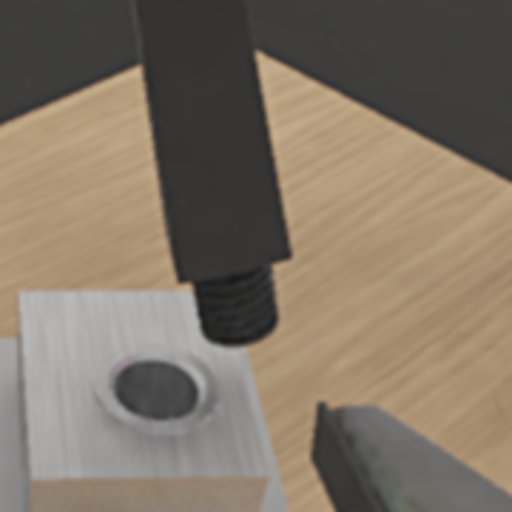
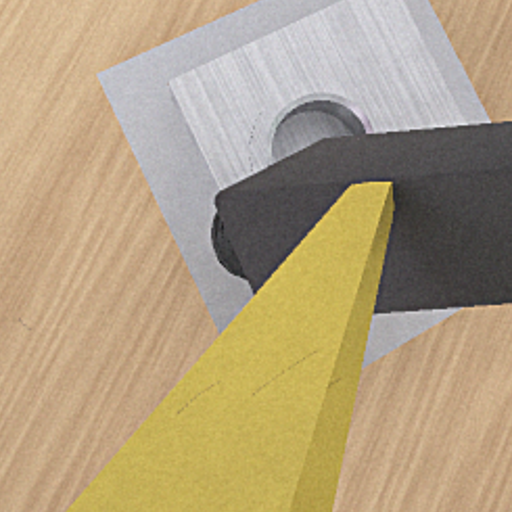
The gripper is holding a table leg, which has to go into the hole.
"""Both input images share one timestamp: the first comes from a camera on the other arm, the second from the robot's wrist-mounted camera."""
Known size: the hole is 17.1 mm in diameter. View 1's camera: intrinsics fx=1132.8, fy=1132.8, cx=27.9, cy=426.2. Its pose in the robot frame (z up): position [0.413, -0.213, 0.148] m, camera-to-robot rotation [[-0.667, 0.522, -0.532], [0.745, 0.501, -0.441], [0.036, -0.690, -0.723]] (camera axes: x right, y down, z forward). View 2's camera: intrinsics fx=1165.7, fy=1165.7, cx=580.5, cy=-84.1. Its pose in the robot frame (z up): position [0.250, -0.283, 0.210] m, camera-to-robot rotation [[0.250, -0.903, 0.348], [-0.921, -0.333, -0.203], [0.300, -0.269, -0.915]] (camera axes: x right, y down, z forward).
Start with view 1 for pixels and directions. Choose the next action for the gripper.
Tilt the table leg's tail end 18° to the right and 4° toward the viewer, pivoting on its leading end. Shift the table leg 13.6 mm to the left and 11.9 mm toward the viewer. Then slide it straight in.
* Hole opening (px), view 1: (156, 385)
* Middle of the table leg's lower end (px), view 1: (239, 325)
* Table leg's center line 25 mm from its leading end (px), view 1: (221, 214)
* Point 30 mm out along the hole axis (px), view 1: (177, 263)
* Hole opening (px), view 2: (321, 147)
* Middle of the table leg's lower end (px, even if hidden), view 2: (256, 230)
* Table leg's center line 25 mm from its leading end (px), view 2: (316, 225)
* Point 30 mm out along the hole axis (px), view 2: (339, 130)
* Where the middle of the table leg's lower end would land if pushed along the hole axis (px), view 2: (254, 231)
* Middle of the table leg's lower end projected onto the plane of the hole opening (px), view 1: (232, 358)
